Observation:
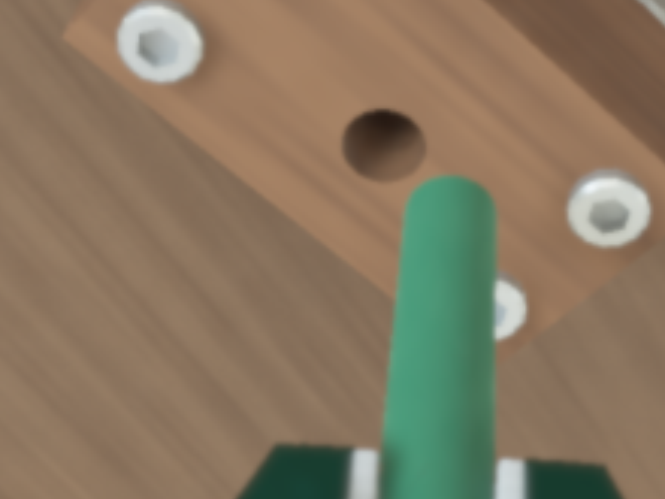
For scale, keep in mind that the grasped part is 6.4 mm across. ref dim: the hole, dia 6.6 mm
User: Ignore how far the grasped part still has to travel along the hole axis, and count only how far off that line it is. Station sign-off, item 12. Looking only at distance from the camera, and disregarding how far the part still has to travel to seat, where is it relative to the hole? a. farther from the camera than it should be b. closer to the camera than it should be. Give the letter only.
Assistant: b
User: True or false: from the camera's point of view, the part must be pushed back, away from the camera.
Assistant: True
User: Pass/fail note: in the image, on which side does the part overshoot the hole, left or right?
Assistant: Right
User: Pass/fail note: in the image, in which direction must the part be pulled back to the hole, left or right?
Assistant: Left
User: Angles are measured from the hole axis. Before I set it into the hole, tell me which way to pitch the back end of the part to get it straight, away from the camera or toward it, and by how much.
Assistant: Away from the camera by 2°
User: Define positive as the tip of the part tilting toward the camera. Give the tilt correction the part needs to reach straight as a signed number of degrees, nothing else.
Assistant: 2
